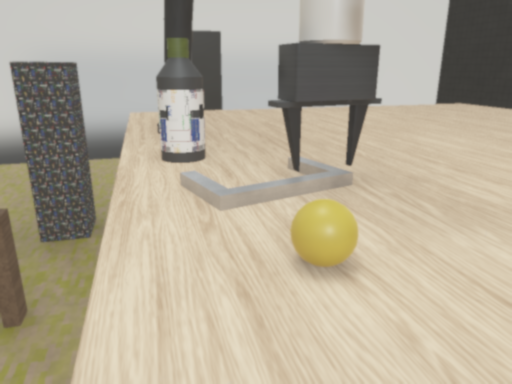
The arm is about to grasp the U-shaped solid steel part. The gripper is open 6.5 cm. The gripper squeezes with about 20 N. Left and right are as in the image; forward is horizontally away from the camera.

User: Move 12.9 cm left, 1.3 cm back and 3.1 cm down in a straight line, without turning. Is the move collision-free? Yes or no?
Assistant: No
